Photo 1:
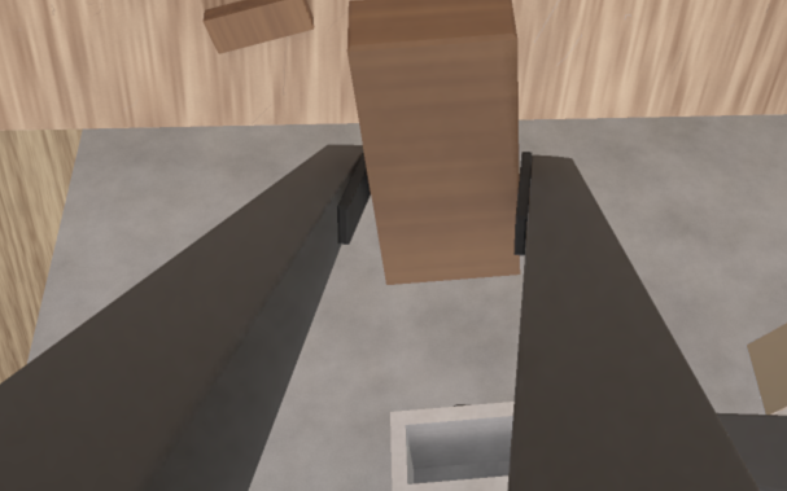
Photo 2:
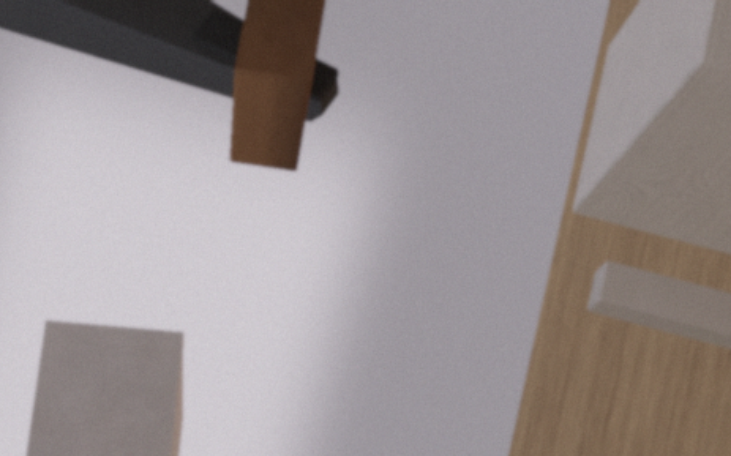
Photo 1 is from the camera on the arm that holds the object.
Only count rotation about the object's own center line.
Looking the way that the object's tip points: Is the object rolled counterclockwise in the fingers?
Yes
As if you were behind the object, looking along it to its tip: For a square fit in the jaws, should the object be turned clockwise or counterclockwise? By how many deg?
9° clockwise
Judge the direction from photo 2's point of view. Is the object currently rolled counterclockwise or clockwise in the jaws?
Clockwise
